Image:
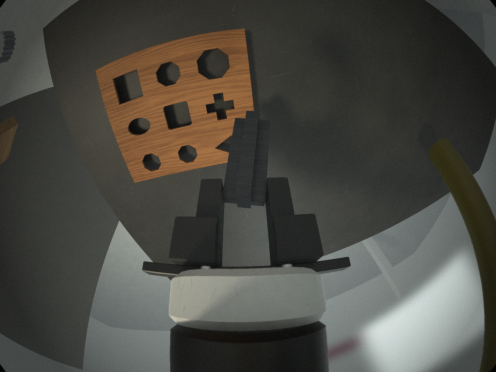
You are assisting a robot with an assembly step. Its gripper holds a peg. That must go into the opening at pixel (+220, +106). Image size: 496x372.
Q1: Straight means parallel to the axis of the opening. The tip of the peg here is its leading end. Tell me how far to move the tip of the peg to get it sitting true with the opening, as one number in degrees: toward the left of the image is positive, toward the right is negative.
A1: 14.0°
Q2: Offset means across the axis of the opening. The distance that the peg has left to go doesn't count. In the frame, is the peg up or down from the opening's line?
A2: It's down from the line in the frame.
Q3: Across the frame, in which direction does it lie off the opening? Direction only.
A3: right
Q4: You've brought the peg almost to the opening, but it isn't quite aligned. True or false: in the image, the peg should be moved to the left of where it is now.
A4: True
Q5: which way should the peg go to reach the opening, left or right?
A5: left
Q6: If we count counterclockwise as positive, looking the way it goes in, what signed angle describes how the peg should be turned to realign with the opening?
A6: 4.4°
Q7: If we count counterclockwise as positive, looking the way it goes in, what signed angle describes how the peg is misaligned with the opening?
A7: -4.4°
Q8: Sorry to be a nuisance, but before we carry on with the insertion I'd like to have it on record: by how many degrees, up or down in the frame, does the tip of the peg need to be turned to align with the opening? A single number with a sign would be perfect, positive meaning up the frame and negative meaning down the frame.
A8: -33.8°
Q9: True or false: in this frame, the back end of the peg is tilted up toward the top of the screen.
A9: False
